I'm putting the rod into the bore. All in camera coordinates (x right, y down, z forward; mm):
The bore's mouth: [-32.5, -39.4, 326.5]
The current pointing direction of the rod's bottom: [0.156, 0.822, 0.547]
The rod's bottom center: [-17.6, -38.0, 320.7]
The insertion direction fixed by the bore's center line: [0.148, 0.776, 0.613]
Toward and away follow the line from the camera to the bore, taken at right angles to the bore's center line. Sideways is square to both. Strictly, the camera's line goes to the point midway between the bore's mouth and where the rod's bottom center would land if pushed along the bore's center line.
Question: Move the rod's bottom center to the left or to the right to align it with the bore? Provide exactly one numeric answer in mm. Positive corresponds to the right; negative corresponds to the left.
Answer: -13.9

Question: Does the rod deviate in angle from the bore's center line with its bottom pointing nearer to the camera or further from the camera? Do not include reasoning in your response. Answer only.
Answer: nearer

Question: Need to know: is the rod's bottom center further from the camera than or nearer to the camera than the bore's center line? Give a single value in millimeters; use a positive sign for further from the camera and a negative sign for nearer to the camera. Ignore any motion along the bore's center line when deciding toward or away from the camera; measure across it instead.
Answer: -7.9
